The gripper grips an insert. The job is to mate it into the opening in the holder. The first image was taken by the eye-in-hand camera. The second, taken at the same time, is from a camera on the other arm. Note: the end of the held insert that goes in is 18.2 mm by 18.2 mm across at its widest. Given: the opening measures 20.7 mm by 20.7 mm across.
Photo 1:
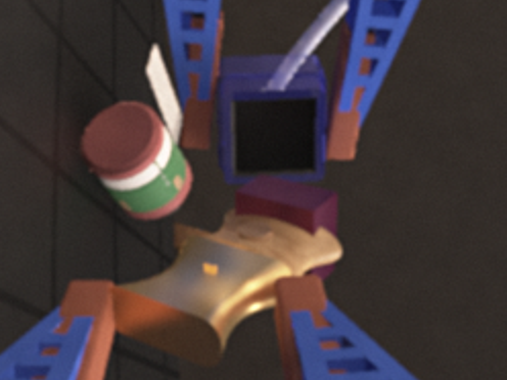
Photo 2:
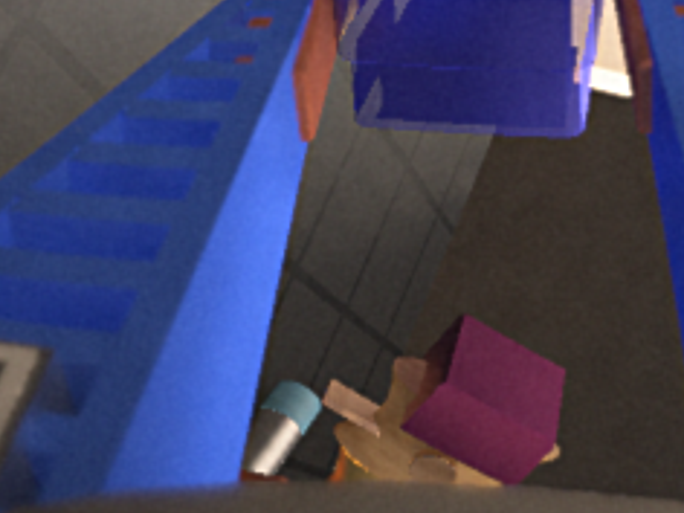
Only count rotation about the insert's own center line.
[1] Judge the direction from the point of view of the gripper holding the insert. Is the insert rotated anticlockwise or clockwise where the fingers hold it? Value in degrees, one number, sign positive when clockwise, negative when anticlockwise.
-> 1
